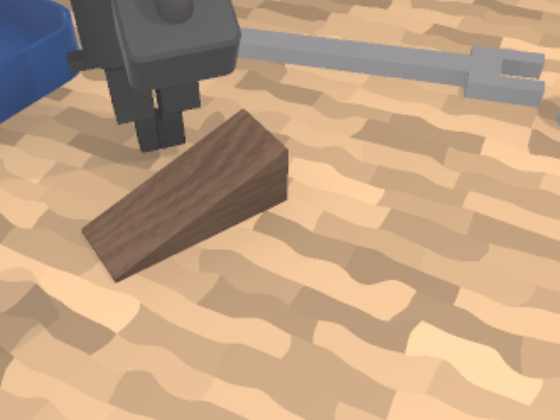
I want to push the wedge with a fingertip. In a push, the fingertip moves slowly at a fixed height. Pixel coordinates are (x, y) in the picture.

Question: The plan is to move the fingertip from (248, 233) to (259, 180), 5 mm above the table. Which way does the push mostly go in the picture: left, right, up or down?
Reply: up

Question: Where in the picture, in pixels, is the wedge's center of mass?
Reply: (208, 188)

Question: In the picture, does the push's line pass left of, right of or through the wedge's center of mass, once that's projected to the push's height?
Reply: Right of it

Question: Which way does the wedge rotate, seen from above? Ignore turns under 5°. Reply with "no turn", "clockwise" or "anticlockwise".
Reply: anticlockwise
